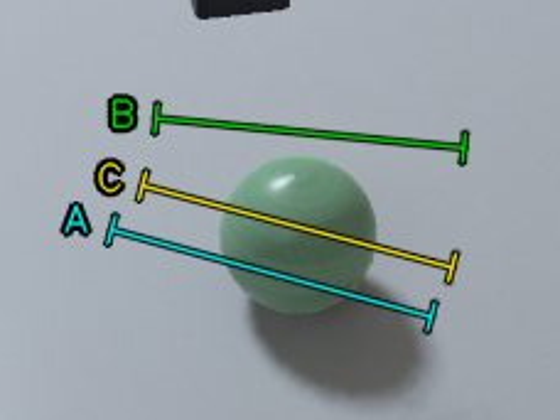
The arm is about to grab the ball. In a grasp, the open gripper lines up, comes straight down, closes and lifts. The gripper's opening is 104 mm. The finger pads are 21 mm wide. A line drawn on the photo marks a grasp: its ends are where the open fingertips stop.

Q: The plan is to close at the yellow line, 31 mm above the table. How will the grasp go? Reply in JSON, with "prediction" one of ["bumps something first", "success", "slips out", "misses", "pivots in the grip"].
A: {"prediction": "success"}
